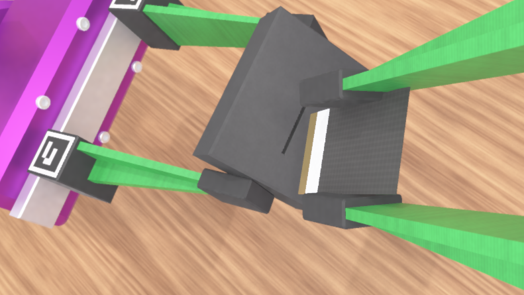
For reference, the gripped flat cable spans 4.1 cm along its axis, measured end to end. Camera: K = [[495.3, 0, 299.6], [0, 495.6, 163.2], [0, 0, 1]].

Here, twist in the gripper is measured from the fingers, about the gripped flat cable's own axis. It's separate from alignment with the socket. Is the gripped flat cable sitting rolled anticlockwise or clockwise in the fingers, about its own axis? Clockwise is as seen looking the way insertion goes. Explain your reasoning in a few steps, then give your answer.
Across its tip, its midline runs from x=299, y=192 to x=311, y=115
Square in the fingers, that would run from x=307, y=193 to x=303, y=114
So it's rolled about 14° clockwise
Answer: Clockwise
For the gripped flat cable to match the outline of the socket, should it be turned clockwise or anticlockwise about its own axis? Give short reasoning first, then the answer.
Across its tip, its midline runs from x=299, y=192 to x=311, y=115
Matched to the socket, that would run from x=290, y=189 to x=319, y=119
So it's rolled about 15° anticlockwise
Answer: Clockwise
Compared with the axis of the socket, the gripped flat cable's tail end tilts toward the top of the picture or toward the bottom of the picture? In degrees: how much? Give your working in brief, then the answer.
Tip at x=305, y=153
30 mm back along its center line: x=370, y=144
If it were straight, that would be at x=370, y=152
The difference has a component of 8.4 px toward the top of the picture
At about 4.57 px/mm, that's 8.4 / 4.57 = 1.8 mm
Its tail end leans asin(1.8 / 30) = 3° that way, so its tip points toward the bottom of the picture
Answer: 3° up
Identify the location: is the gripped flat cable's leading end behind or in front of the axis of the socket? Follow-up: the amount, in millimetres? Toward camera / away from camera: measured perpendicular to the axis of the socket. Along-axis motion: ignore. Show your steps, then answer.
Tip at x=305, y=153, socket at x=298, y=119
Gap along the axis ≈ 12.4 mm
Pushed straight in, it lands at x=285, y=154
Its miss has a component of 16.7 px toward the viewer
Scale that way ≈ 3.0 px/mm
Offset = 16.7 / 3.0 = 5.6 mm
Answer: 5.6 mm in front
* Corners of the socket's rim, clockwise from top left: x=312, y=86, x=315, y=87, x=284, y=154, x=282, y=152
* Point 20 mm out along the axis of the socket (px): x=334, y=114
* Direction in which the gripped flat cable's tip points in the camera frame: [-0.47, 0.05, 0.88]
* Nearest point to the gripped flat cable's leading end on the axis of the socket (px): x=319, y=116
